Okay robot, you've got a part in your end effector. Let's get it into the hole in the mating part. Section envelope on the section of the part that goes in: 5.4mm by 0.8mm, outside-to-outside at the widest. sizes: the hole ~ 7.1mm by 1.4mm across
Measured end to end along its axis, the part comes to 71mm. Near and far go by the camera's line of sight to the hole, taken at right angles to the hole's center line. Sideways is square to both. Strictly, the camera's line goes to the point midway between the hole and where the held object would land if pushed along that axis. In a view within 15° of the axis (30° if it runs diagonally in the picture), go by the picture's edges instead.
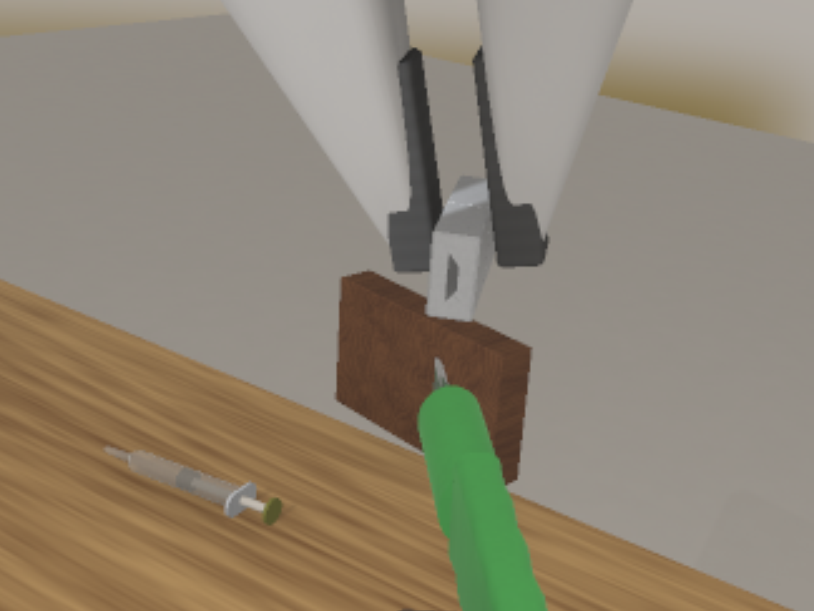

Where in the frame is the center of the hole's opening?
(452, 278)

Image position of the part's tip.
(437, 376)

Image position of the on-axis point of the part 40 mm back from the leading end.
(495, 587)

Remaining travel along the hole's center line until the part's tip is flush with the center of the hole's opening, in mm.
27.2 mm

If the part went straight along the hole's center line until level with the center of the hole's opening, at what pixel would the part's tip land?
(472, 281)

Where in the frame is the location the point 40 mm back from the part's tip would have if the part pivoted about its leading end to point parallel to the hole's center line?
(355, 602)

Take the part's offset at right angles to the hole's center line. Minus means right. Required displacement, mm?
2.6 mm

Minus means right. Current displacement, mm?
-2.6 mm

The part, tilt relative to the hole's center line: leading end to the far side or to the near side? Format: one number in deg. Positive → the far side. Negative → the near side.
7.5

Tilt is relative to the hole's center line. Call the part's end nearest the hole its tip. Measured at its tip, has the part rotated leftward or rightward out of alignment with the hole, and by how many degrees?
Leftward, 14.9°
